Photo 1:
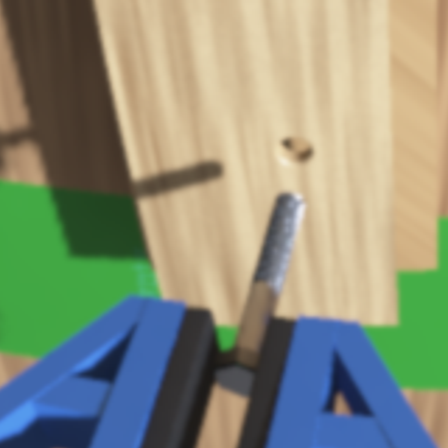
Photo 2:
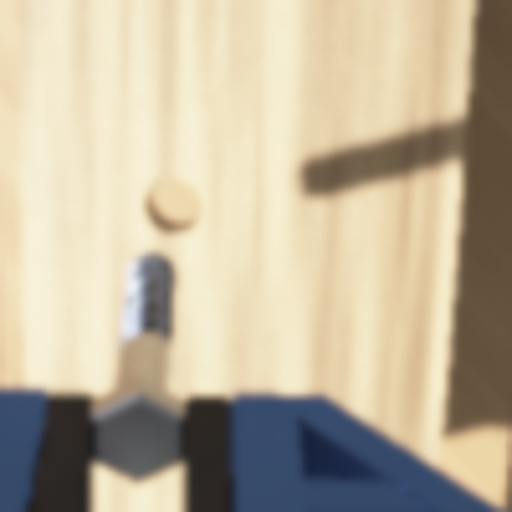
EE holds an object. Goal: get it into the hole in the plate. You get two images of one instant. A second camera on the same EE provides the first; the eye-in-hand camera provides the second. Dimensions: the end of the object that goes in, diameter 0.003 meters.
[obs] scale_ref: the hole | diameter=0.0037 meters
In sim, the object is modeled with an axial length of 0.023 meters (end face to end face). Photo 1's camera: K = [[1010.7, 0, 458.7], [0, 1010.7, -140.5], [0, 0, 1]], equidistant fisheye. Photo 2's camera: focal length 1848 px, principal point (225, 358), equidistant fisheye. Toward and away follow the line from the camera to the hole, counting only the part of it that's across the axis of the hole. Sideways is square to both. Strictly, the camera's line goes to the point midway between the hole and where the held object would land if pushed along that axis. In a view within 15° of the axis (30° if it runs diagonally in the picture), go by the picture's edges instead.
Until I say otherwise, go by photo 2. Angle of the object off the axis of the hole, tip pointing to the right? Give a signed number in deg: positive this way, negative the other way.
-7

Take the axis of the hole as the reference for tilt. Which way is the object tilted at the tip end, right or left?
Left

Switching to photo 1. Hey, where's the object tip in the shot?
(289, 201)

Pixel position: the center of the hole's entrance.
(294, 151)

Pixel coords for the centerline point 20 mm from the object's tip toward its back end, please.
(247, 358)

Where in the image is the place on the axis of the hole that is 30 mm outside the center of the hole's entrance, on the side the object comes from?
(278, 377)

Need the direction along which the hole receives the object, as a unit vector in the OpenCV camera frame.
[-0.08, -0.42, 0.91]

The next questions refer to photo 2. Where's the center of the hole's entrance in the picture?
(175, 206)

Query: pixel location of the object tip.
(152, 272)

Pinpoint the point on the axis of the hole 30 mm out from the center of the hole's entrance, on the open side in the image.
(85, 404)

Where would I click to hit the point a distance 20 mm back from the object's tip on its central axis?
(139, 417)

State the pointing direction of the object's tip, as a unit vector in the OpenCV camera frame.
[0.00, -0.42, 0.91]

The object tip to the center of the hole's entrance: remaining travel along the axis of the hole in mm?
8.9 mm

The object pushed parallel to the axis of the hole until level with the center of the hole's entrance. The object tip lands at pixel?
(174, 222)

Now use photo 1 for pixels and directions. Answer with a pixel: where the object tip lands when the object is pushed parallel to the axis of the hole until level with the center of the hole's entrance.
(294, 143)

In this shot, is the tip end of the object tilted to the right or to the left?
It's tilted to the right.

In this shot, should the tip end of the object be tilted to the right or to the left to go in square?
It should be tilted to the left.
